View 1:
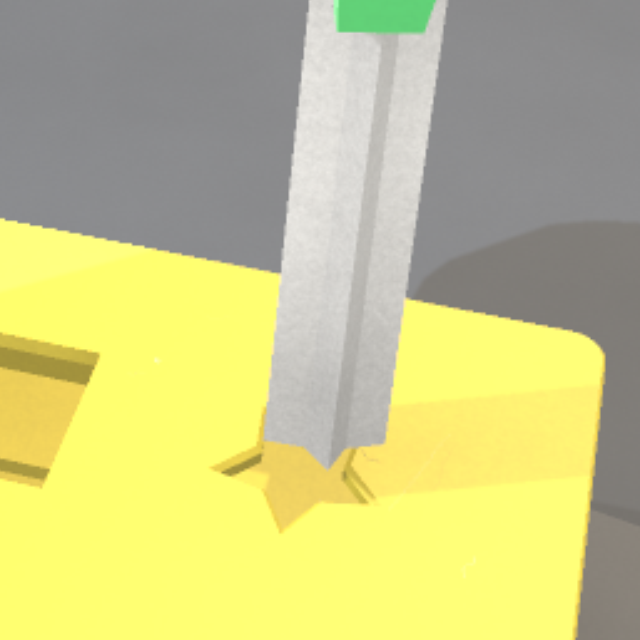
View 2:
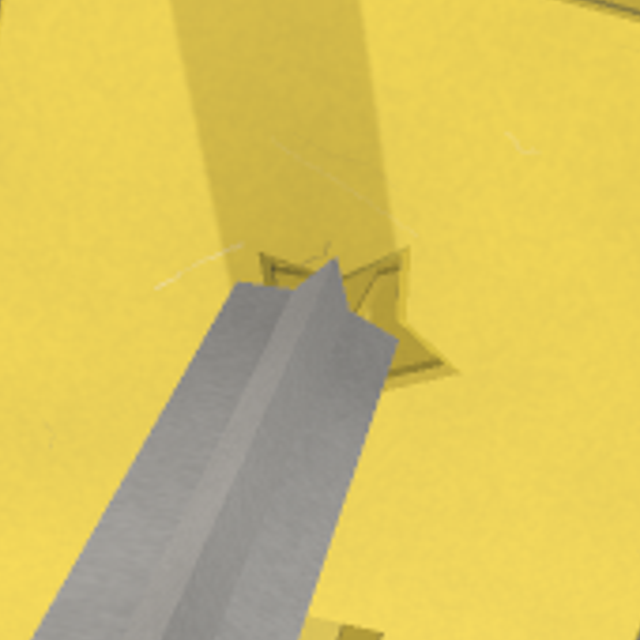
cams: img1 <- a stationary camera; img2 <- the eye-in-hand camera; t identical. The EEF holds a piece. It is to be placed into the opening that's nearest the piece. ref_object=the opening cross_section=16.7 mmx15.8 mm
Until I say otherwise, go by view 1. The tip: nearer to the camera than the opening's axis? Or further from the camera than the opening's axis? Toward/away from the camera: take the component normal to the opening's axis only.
further
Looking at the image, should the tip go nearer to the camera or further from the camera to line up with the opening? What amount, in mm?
3 mm nearer
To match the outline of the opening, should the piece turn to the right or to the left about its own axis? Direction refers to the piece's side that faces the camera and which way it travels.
left
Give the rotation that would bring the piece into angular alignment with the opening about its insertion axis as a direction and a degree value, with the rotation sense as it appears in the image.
clockwise 15 deg
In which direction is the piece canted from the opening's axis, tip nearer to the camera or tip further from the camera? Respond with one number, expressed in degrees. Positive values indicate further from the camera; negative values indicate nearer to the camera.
-8
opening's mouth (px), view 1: [300, 466]
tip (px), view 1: [322, 430]
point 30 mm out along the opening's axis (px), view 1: [321, 257]
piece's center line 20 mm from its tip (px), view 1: [341, 276]
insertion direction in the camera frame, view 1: [-0.06, 0.82, 0.57]
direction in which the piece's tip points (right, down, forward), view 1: [-0.08, 0.89, 0.44]
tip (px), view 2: [309, 334]
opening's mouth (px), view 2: [340, 342]
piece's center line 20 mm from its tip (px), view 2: [257, 451]
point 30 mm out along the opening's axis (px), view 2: [332, 542]
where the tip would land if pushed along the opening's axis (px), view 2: [311, 316]
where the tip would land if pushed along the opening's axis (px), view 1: [319, 451]
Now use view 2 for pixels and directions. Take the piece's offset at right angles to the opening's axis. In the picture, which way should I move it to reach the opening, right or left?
right
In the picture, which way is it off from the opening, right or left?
left
